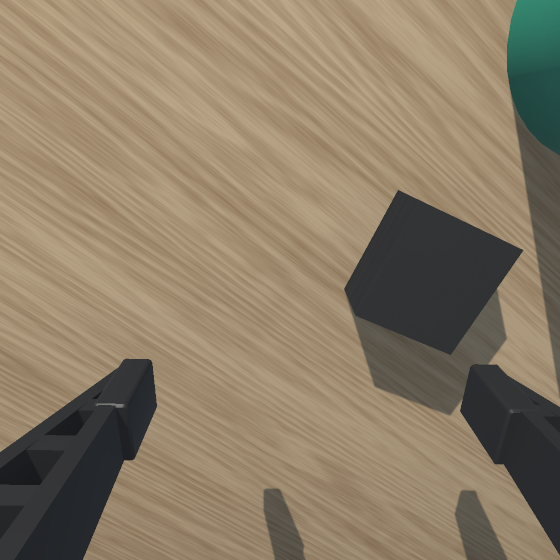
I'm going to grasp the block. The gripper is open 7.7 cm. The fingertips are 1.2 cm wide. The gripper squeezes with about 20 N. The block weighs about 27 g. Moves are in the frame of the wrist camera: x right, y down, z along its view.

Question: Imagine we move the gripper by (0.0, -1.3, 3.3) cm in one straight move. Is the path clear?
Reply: No
